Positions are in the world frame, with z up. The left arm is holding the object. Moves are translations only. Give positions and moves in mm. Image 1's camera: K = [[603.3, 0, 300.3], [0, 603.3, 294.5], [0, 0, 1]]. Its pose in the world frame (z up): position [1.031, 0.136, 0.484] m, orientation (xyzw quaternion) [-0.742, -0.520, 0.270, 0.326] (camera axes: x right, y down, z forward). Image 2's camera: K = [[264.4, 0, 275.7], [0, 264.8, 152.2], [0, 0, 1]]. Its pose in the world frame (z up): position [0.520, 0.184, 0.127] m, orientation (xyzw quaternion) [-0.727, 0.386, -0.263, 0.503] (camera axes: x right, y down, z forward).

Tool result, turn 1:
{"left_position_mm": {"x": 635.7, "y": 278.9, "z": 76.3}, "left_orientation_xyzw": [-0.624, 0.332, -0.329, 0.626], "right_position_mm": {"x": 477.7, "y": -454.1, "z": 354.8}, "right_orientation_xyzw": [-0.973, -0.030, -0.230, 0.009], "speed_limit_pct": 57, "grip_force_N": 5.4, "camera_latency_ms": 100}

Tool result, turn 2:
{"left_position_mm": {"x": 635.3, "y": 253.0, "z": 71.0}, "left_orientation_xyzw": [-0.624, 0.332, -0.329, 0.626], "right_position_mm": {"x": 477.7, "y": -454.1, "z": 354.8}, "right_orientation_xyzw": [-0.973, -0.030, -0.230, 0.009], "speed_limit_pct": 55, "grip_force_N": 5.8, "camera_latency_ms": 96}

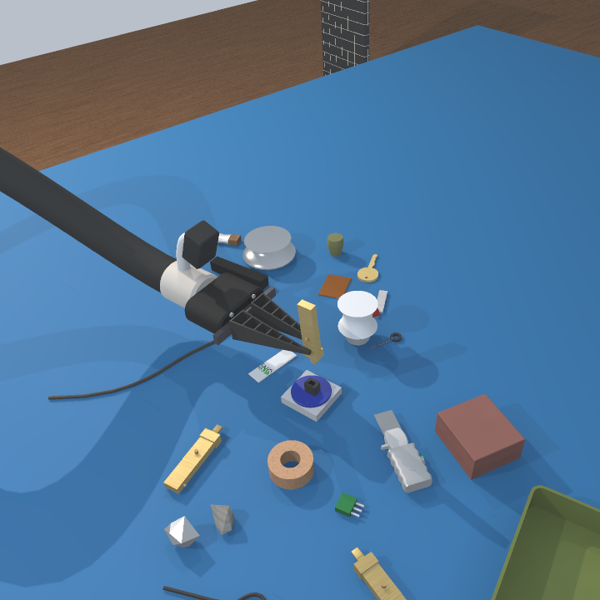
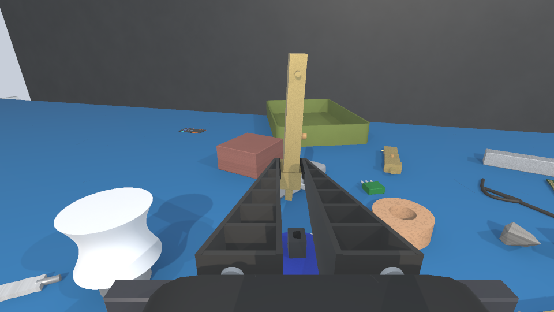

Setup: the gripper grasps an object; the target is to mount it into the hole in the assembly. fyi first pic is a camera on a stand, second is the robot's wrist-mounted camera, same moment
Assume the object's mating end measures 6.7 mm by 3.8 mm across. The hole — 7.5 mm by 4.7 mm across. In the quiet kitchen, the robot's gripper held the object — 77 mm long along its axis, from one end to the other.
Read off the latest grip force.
5.8 N

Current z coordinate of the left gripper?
71.0
